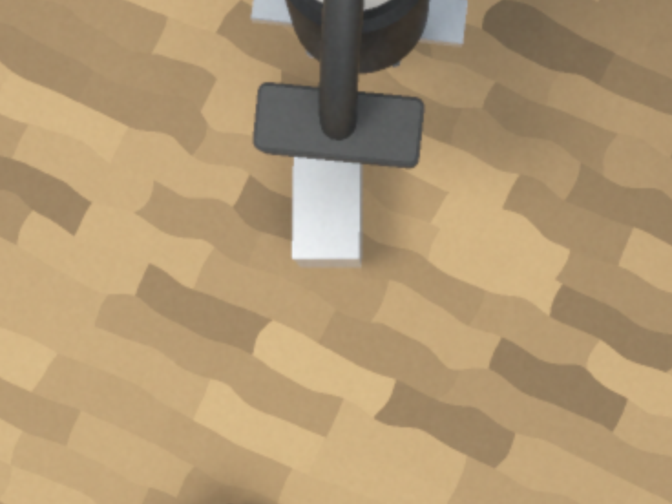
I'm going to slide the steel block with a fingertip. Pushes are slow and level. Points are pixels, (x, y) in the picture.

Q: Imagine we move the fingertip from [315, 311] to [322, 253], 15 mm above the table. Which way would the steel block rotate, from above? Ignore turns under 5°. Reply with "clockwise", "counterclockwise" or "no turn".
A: no turn
